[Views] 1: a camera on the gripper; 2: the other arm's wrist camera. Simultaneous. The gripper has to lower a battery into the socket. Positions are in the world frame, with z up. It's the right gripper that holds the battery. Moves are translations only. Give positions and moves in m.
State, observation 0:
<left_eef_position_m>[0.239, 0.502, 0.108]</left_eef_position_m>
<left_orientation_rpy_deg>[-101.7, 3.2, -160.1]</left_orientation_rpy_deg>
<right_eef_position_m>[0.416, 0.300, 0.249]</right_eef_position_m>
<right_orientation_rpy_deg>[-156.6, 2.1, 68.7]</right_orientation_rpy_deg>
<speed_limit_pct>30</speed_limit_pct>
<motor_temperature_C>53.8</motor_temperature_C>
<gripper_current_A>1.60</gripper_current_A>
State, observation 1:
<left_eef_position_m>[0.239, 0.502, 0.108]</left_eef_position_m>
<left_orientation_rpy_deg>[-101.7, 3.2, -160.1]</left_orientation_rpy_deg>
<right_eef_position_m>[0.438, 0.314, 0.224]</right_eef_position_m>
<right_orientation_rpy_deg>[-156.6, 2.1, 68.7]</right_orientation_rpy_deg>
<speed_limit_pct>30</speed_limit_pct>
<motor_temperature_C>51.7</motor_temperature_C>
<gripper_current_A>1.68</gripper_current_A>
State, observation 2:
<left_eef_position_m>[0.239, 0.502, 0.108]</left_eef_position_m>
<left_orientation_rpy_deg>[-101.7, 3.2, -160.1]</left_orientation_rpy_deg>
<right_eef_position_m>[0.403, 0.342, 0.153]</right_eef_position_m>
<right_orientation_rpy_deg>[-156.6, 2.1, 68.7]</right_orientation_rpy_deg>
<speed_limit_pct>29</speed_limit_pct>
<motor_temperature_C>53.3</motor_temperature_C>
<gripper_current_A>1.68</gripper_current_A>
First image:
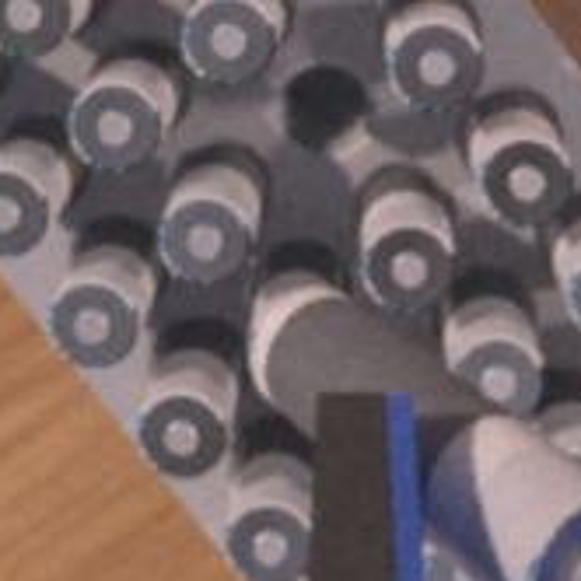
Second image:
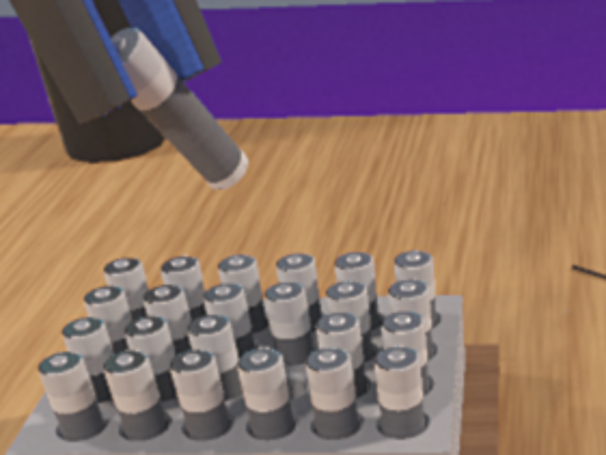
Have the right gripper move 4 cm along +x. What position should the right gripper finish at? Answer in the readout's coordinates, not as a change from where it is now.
[0.443, 0.342, 0.153]
